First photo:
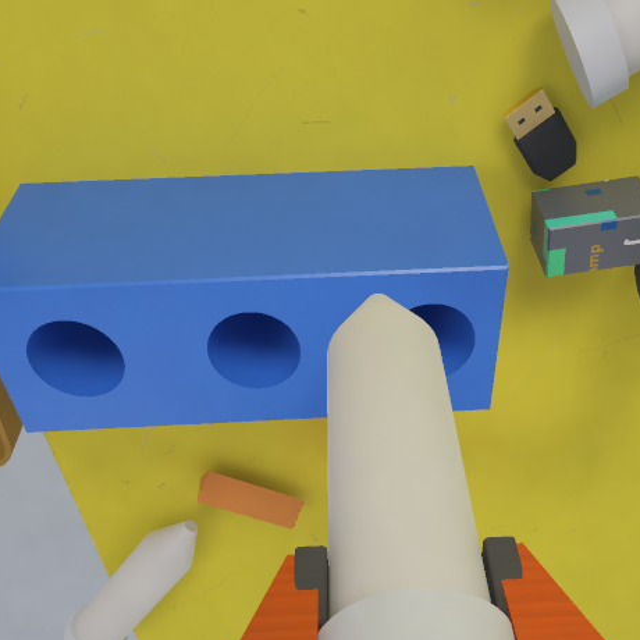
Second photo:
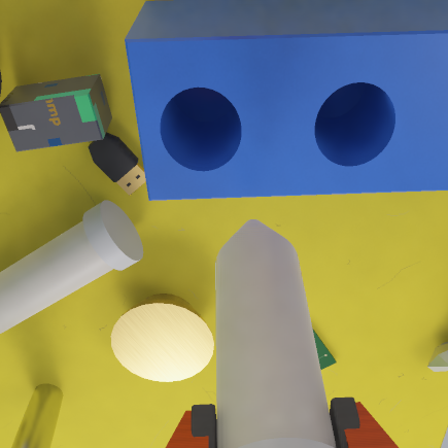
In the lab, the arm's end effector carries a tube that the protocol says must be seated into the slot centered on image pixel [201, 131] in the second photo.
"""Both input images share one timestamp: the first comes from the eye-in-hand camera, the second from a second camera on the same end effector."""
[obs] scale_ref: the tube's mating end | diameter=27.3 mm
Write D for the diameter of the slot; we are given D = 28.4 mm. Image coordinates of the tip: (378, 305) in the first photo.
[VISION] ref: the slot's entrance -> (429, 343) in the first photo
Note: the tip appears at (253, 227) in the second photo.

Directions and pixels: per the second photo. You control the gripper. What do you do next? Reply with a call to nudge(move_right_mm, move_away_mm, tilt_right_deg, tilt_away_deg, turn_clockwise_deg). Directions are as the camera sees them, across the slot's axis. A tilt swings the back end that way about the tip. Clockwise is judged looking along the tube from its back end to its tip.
nudge(-17.6, -26.7, -1, -2, 0)
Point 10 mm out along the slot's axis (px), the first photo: (433, 363)
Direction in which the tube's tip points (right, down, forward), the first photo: [-0.05, -0.71, 0.71]
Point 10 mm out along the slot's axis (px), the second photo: (200, 141)
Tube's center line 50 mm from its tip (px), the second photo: (262, 316)
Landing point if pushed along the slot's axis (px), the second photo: (250, 202)
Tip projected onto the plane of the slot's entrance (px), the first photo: (373, 266)
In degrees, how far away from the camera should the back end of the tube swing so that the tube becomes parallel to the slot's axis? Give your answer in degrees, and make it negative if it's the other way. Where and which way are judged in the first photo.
2
